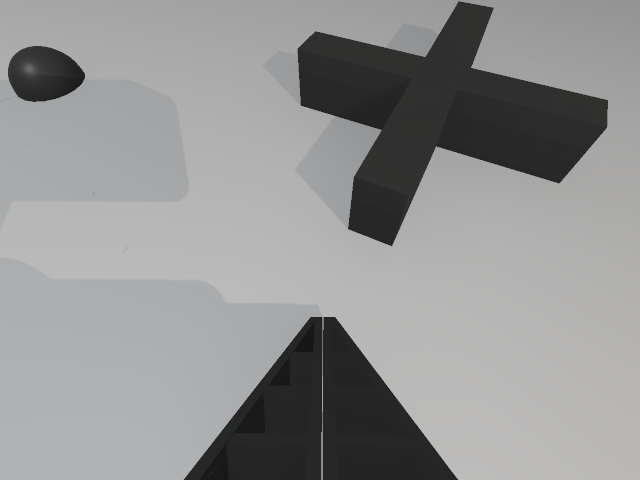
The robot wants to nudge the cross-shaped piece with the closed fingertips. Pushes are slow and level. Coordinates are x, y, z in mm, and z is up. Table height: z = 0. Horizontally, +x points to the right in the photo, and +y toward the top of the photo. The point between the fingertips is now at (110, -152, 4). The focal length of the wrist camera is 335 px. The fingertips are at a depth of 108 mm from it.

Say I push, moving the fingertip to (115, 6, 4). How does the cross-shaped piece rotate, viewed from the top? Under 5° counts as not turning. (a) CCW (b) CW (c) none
b

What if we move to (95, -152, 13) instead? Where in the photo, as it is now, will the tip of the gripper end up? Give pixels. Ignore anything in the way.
(271, 321)

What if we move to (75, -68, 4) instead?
(244, 151)

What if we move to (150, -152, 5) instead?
(448, 329)

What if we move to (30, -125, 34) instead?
(49, 208)
